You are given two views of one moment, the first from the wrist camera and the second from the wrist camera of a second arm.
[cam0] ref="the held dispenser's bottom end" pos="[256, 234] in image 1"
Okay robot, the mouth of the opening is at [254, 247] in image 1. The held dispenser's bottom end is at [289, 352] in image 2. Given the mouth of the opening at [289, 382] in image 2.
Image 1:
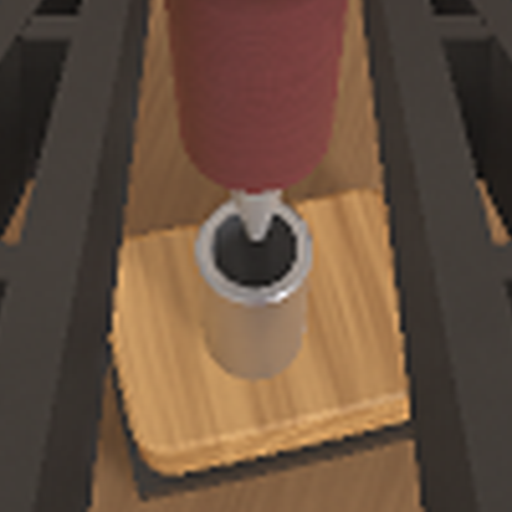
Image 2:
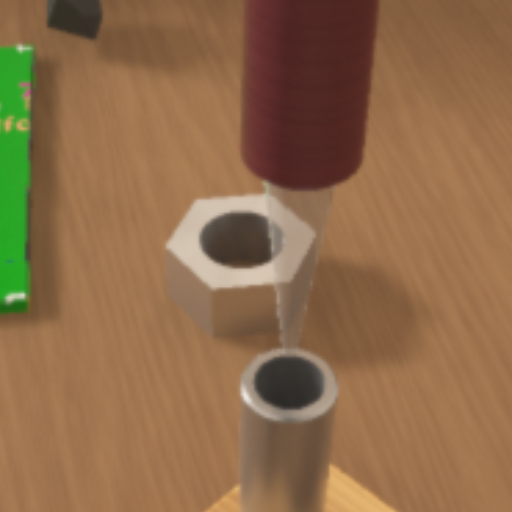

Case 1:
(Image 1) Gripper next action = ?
It's lined up and straight, so slide it straight in.
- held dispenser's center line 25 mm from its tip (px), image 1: [256, 142]
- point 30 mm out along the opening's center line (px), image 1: [254, 140]
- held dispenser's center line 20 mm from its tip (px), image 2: [297, 222]
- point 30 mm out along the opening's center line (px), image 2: [301, 188]
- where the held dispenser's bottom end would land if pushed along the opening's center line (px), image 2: [287, 381]
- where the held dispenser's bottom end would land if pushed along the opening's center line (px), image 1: [255, 249]
